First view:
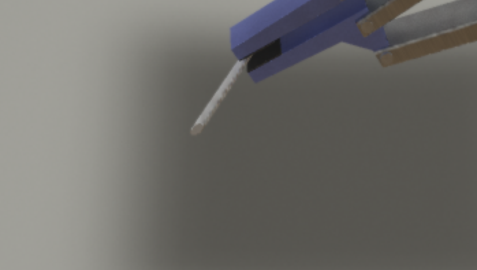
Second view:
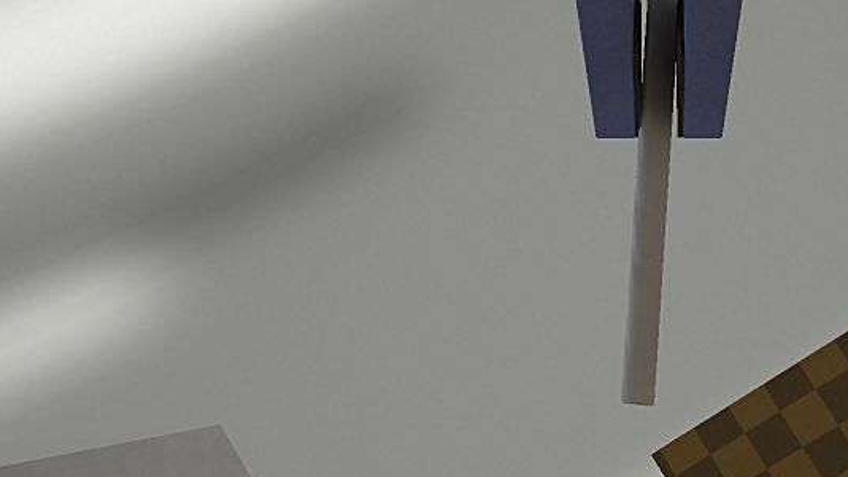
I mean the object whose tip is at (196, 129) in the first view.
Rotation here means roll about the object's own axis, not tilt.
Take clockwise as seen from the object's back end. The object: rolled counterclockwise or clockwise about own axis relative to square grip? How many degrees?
clockwise, 23.3°
